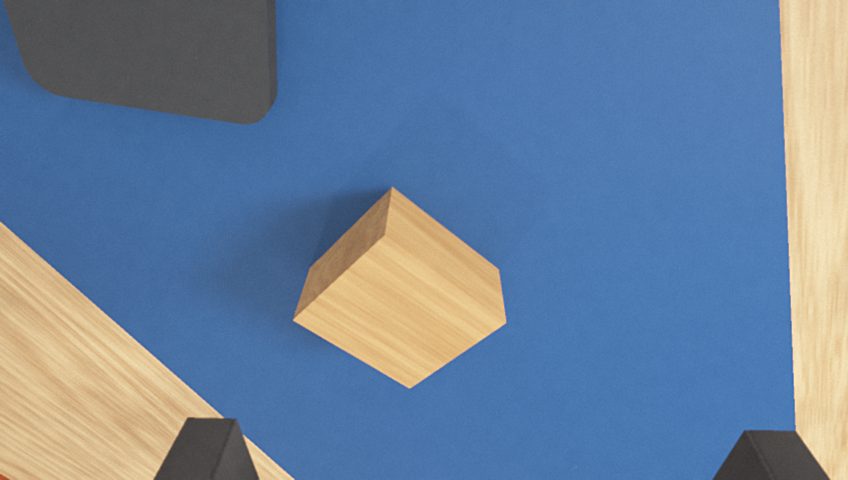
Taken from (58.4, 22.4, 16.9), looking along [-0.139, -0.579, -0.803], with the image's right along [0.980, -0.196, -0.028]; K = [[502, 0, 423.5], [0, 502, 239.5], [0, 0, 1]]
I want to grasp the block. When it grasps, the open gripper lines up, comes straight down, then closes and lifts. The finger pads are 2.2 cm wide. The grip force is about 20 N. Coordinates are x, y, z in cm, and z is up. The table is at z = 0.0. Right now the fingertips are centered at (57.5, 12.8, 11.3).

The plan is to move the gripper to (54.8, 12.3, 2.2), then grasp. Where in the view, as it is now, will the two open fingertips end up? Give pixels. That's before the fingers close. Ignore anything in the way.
(261, 230) and (526, 234)

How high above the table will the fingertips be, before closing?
2.2 cm

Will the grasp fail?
Yes.

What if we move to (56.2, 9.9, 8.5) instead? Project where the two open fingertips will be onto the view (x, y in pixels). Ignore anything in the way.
(276, 417) and (613, 425)

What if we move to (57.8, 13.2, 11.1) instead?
(257, 425) and (737, 436)
